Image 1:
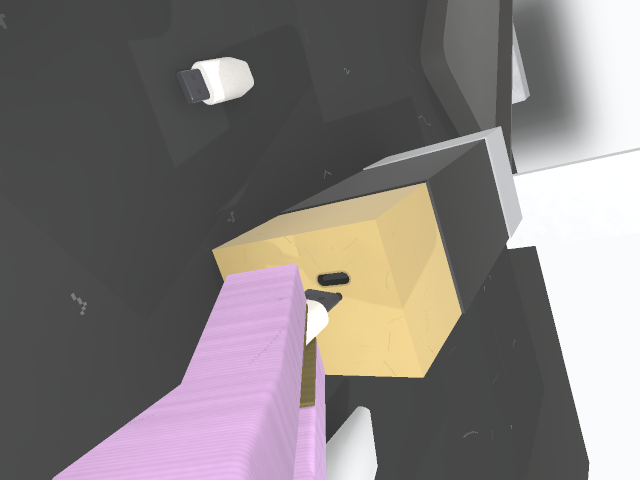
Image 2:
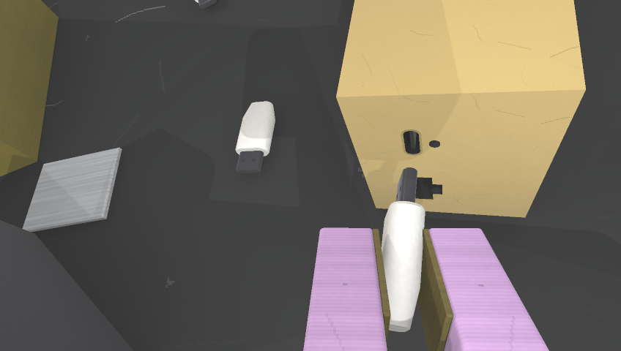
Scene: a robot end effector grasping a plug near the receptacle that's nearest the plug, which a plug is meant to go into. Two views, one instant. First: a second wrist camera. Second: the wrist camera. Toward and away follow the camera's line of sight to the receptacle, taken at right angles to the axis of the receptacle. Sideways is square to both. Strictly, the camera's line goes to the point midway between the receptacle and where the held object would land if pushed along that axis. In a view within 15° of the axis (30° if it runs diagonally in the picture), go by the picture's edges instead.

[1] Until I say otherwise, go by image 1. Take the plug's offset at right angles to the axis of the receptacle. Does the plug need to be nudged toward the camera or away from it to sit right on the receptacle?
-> Away from it
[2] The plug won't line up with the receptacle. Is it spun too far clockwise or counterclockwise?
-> It's spun 14° too far clockwise.
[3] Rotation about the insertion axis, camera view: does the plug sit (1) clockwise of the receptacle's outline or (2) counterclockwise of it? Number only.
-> 1
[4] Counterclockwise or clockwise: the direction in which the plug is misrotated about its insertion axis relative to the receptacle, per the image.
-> clockwise
